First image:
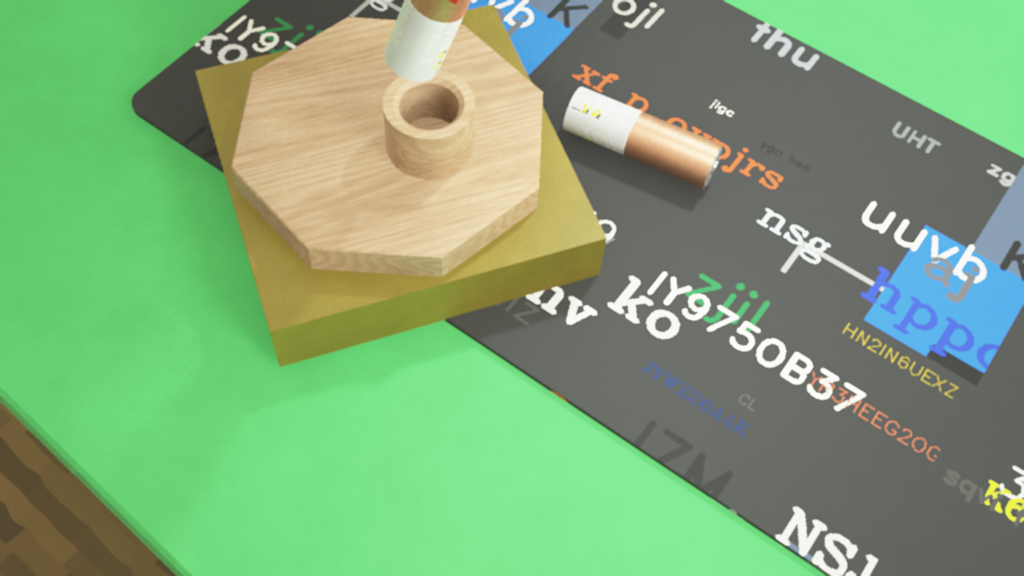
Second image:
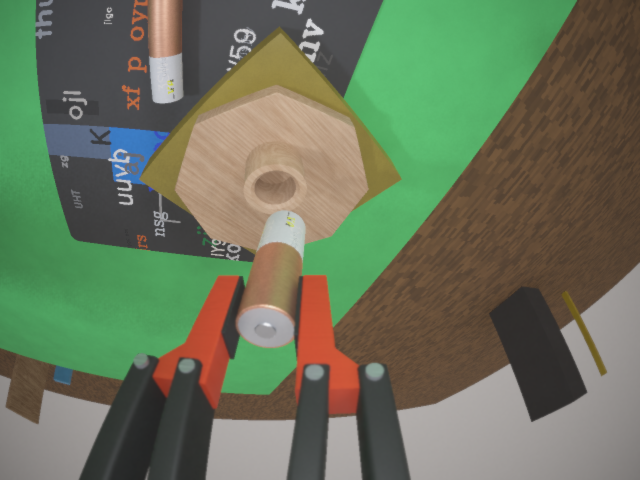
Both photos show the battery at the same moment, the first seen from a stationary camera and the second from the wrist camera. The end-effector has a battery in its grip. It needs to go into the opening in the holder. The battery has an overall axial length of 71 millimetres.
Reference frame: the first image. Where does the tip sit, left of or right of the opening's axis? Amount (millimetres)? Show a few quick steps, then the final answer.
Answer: Tip at (411, 60), opening at (429, 103)
Gap along the axis ≈ 25.7 mm
Pushed straight in, it lands at (413, 106)
Its miss has a component of 15.8 px left
Scale that way ≈ 2.57 px/mm
Offset = 15.8 / 2.57 = 6.1 mm
Answer: 6.1 mm left
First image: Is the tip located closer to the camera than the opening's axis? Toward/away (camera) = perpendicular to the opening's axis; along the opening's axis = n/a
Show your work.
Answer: The first image: tip at (411, 60), opening at (429, 103)
The second image: tip at (285, 228), opening at (275, 190)
Let g be the gap along the axis, d the offset away from the first image's camera, and s the offset to the right in the first image
s ≈ -6.1 mm
In the first image it looks 15.6 mm out along the axis: 0.66 g + 0.75 d + 0.01 s = 15.6
In the second image it looks 4.1 mm across the axis (right is positive): -0.91 d - 0.42 s = 4.1
Solving: g = 25.6 mm, d = -1.7 mm
Answer: yes
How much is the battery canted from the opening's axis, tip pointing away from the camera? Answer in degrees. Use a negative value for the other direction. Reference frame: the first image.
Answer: -1
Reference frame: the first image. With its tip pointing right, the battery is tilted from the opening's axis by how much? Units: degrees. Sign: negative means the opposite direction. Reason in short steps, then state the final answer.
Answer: Tip at (411, 60)
20 mm back along its center line: (427, 22)
If it were straight, that would be at (409, 21)
The difference has a component of 18.1 px right
At about 2.82 px/mm, that's 18.1 / 2.82 = 6.4 mm
Its rear end leans asin(6.4 / 20) = 19° that way, so its tip points left
Answer: -19
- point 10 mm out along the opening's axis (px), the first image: (428, 85)
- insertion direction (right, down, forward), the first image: [-0.05, 0.53, 0.85]
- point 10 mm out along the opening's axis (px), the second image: (275, 202)
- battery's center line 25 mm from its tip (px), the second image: (279, 255)
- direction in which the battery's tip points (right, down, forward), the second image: [0.00, -0.51, 0.86]
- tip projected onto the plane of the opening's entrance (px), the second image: (282, 197)
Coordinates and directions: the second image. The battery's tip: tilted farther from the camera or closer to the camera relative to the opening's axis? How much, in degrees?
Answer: 17° farther
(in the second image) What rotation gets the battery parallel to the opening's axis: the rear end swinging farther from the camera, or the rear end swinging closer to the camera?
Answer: farther
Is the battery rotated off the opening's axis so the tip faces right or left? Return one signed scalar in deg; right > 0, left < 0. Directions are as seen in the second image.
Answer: 8
